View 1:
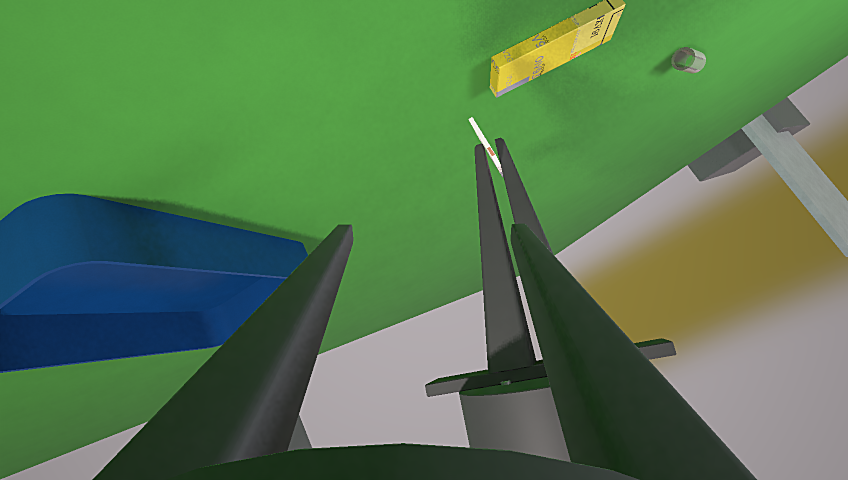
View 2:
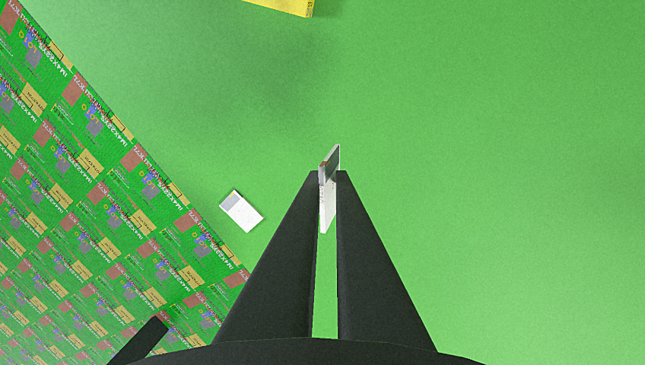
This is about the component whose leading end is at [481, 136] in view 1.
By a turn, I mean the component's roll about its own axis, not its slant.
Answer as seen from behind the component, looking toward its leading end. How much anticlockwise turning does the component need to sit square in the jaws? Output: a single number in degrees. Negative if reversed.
17
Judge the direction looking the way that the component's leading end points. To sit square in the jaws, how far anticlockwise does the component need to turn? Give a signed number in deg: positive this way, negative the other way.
17
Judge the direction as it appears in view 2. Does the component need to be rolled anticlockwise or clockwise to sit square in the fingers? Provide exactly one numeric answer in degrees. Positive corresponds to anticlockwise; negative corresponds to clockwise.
17
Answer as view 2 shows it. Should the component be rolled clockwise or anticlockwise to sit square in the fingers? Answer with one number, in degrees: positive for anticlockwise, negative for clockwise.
17
